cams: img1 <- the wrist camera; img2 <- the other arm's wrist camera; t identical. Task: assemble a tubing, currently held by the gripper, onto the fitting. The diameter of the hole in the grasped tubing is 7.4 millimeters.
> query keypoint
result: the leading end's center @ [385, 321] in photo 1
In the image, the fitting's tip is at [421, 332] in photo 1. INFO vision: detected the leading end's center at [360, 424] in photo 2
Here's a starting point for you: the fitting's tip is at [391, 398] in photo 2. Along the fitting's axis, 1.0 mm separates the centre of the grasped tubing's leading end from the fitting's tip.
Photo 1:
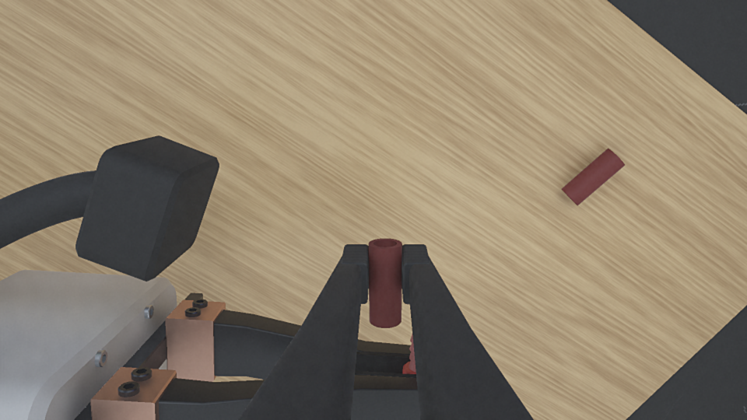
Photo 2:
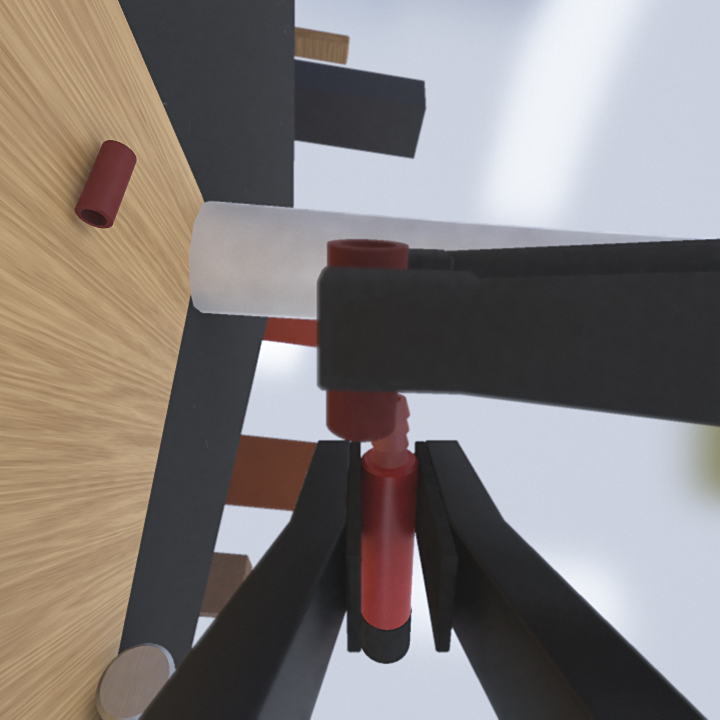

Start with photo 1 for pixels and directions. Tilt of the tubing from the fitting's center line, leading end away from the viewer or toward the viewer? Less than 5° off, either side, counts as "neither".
neither
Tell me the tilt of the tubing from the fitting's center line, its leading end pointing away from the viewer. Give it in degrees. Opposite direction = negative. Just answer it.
+2
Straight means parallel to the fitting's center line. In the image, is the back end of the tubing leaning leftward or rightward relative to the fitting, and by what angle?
Leftward, 2°
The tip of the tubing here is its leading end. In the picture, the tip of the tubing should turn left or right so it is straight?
left
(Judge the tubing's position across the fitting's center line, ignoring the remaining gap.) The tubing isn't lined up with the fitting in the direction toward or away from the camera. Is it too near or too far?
Too far
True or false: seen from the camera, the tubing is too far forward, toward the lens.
False
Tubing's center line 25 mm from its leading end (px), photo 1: [385, 248]
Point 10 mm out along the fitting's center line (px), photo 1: [422, 302]
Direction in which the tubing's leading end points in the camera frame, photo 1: [0.01, 0.97, 0.26]
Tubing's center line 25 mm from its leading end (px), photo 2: [367, 258]
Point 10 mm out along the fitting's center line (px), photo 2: [392, 344]
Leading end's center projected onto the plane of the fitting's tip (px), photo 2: [360, 430]
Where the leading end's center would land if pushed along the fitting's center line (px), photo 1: [385, 324]
